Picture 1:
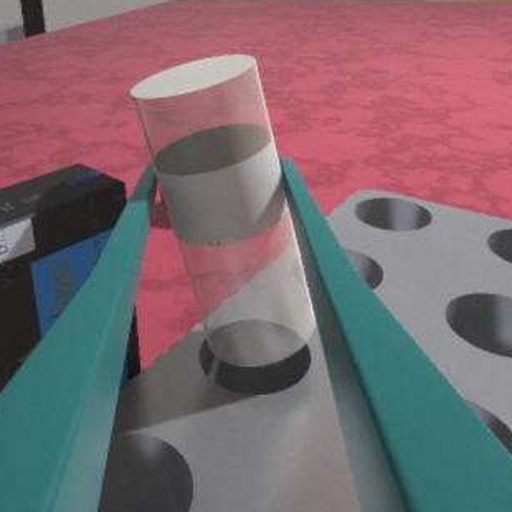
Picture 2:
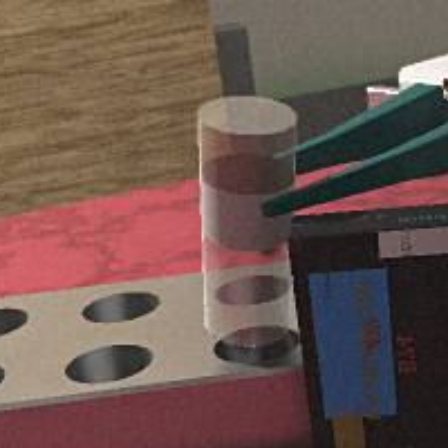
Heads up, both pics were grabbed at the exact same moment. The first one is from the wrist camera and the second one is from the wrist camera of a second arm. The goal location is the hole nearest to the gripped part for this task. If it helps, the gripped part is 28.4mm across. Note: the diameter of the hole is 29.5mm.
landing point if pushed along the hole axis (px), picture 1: (261, 351)
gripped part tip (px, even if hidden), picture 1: (261, 330)

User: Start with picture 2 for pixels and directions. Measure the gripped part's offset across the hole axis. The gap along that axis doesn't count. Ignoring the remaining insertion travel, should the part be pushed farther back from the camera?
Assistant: No.

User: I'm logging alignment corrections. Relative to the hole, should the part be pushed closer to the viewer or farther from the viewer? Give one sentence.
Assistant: It should be pushed closer to the viewer.

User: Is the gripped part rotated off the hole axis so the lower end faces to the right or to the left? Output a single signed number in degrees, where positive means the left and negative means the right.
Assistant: 8
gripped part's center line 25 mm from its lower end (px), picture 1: (239, 249)
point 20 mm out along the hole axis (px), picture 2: (247, 287)
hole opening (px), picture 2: (256, 344)
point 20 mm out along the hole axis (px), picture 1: (254, 288)

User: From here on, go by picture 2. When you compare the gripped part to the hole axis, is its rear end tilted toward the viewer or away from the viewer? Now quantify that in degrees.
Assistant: 10° toward

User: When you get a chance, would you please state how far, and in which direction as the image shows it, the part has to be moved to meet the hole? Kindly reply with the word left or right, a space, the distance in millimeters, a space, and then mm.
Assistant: right 2.0 mm
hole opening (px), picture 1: (254, 354)
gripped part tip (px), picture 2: (247, 325)
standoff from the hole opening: 6.6 mm
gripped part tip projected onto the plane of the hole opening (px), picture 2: (250, 343)
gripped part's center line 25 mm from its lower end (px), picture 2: (247, 257)
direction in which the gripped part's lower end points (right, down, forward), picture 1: [0.24, 0.91, 0.34]
